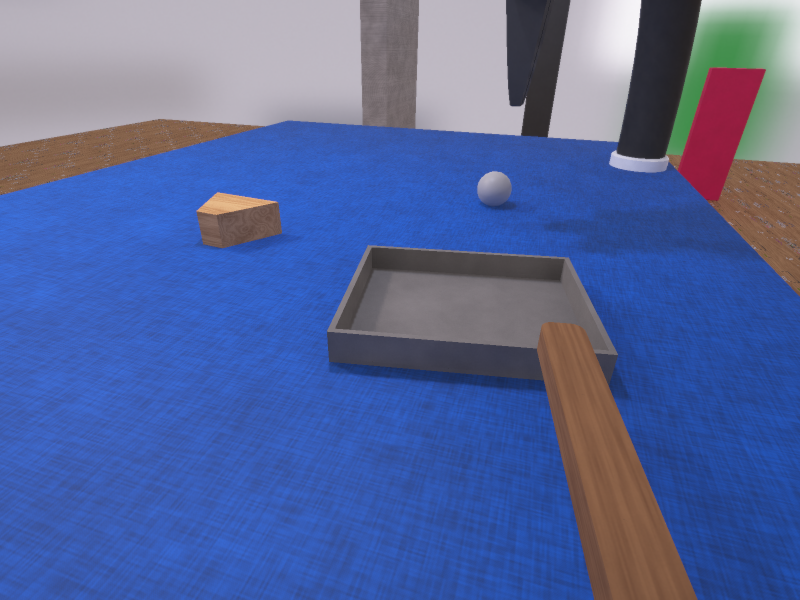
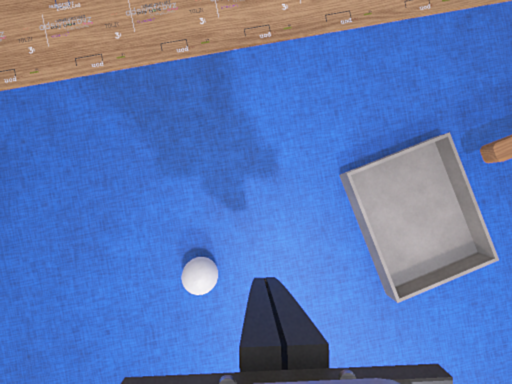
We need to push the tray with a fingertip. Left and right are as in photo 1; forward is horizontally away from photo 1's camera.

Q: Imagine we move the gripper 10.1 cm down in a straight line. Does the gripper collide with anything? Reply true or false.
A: false
